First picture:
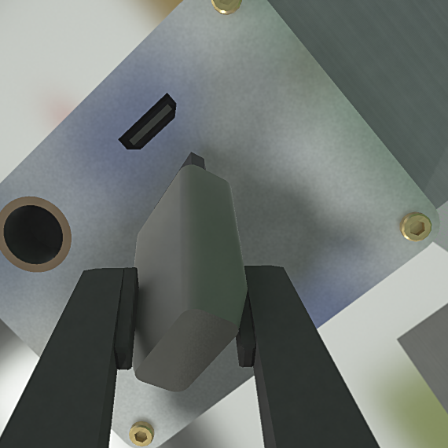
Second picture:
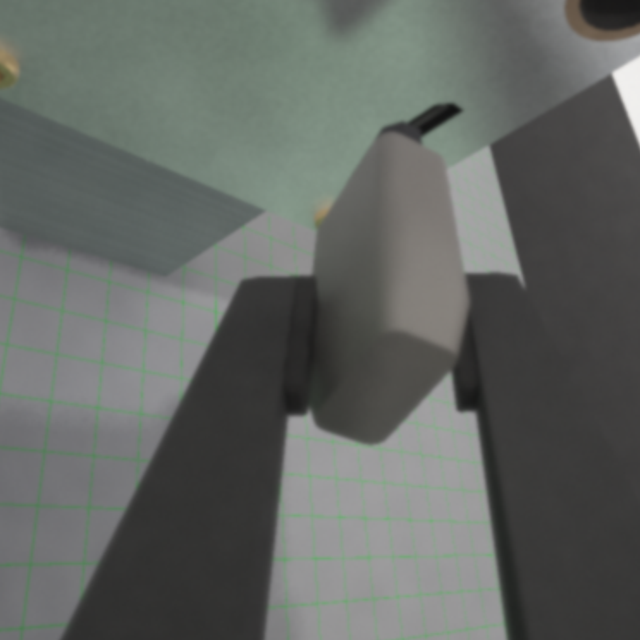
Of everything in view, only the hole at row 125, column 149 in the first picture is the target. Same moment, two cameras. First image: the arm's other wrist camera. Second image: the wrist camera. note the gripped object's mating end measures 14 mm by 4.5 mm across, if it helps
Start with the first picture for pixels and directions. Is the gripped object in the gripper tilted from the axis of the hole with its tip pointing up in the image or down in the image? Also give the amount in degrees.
23° up

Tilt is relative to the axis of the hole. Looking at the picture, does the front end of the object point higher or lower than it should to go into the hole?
higher

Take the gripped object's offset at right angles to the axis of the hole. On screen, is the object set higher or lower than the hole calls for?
lower

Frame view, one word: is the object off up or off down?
down

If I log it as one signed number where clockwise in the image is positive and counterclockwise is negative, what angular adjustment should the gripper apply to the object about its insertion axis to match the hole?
17°

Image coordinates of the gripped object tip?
(182, 185)

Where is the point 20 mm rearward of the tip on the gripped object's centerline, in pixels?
(183, 253)

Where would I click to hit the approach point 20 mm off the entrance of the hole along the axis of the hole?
(129, 128)

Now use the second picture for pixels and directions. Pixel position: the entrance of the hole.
(419, 126)

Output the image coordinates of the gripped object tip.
(378, 161)

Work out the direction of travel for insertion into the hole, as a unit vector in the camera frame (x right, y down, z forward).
[-0.14, -0.86, 0.50]

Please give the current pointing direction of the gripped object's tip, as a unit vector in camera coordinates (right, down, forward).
[-0.03, -0.60, 0.80]

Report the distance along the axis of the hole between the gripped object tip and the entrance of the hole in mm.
13.7 mm

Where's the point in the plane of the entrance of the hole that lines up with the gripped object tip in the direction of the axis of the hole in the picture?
(367, 85)

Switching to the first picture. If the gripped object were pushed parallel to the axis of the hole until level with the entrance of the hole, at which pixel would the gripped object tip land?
(189, 176)
